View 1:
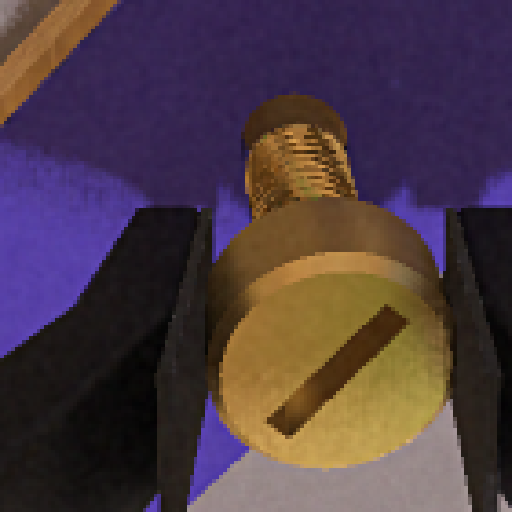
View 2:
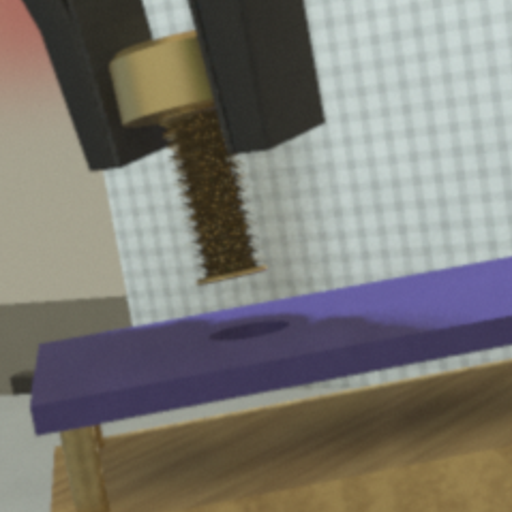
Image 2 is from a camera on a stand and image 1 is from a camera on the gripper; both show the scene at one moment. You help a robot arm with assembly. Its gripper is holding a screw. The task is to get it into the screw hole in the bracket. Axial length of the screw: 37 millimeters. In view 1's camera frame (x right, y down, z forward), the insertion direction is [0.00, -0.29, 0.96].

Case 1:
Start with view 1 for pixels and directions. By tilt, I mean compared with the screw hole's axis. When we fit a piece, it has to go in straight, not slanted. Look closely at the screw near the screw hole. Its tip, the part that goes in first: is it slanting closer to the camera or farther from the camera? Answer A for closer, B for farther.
A
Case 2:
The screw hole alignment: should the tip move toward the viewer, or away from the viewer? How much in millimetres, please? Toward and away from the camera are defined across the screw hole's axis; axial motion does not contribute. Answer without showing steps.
Away, 1 mm
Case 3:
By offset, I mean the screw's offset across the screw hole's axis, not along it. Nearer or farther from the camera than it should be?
nearer
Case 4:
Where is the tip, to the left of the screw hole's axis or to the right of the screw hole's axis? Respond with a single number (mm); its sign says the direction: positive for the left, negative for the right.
0
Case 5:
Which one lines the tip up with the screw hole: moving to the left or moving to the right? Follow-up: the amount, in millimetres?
0 mm
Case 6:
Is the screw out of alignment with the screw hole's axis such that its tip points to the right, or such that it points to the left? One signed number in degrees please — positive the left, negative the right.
+6.9
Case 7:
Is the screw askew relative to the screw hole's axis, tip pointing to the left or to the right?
Left
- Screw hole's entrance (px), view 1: (294, 144)
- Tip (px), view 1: (296, 167)
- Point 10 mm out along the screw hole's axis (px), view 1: (292, 181)
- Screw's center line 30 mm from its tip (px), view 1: (327, 323)
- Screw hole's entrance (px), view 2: (248, 330)
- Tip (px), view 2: (232, 278)
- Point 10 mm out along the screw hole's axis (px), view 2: (238, 269)
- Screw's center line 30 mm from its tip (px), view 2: (190, 89)
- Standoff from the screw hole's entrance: 9 mm
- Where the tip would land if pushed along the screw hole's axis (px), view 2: (242, 332)
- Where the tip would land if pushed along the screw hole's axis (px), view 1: (298, 135)
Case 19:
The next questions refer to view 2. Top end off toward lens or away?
away
